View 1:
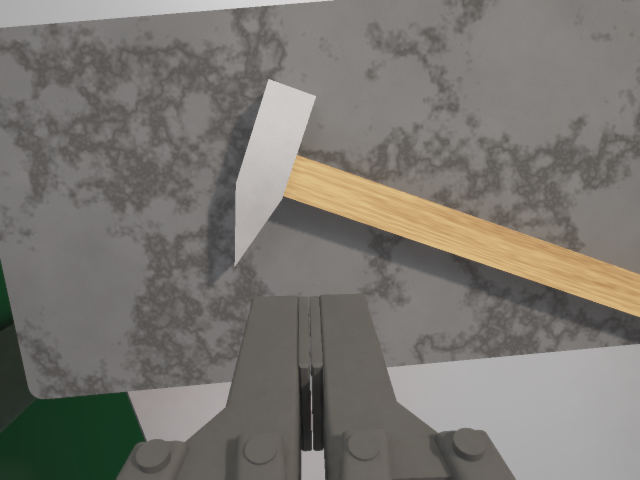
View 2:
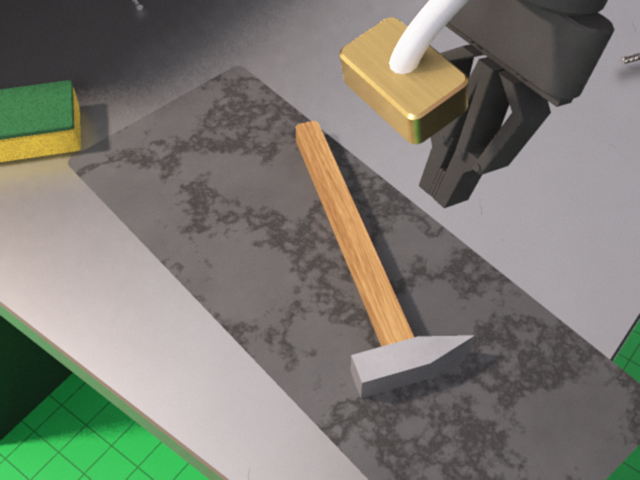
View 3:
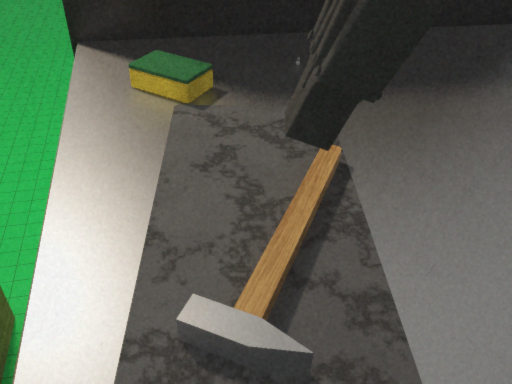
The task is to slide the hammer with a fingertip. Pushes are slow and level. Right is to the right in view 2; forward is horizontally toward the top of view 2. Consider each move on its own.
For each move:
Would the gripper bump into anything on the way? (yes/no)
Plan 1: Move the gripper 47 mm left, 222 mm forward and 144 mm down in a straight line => no
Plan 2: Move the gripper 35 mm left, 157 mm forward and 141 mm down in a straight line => no
